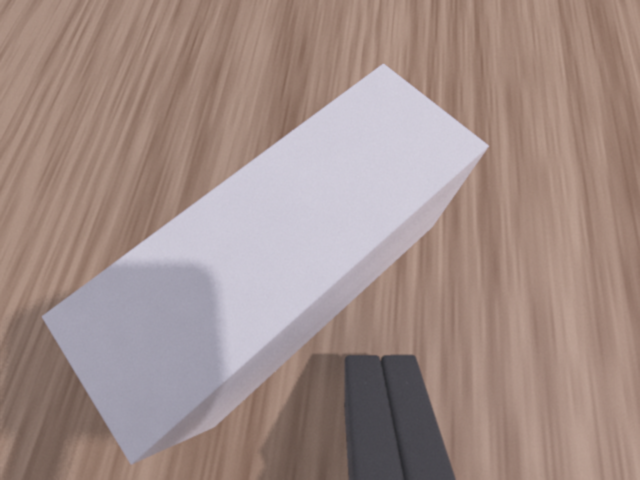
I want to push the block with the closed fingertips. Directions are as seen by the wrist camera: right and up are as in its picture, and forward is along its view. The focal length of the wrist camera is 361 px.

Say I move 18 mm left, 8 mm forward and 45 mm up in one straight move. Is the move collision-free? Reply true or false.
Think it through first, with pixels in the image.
Path of the gripper's tip: (378, 382) to (312, 215)
Height above the table: 12 mm to 20 mm
After 13 mm, a finger hits the block at (328, 308).
Answer: false

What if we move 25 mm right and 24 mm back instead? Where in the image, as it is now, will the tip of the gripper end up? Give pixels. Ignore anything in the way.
(526, 430)
